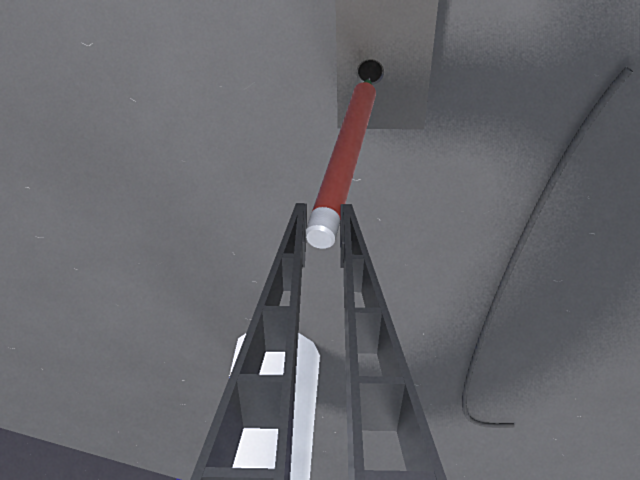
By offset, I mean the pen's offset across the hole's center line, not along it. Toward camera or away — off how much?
2.2 mm away from the camera.

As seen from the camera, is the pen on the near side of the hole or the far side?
far

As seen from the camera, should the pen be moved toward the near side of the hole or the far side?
near

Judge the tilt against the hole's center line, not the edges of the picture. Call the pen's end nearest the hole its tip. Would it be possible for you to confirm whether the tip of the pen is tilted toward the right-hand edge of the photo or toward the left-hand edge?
It is tilted toward the right-hand edge.

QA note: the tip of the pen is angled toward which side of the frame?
Right
